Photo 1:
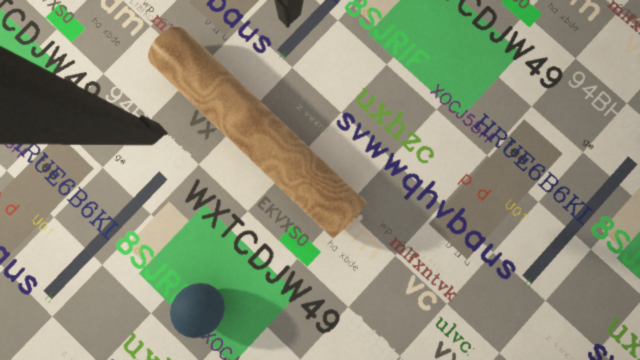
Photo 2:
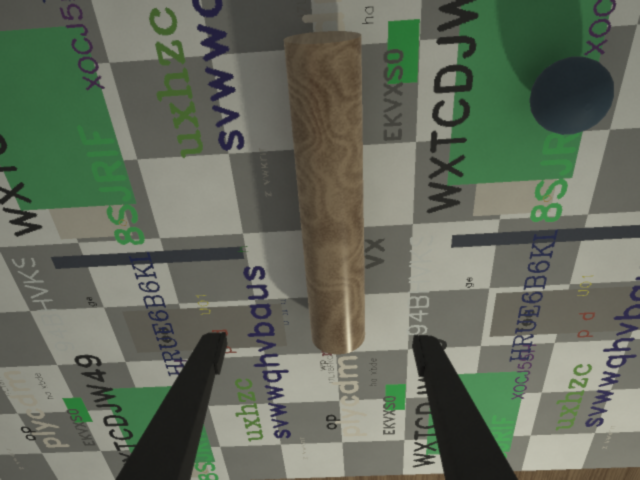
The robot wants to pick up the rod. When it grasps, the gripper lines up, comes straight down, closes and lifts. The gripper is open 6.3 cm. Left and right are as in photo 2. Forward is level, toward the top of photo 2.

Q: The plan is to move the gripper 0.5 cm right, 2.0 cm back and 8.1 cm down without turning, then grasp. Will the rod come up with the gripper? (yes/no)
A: yes

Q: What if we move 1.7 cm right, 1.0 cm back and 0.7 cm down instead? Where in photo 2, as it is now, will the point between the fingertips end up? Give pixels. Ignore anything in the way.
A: (366, 347)
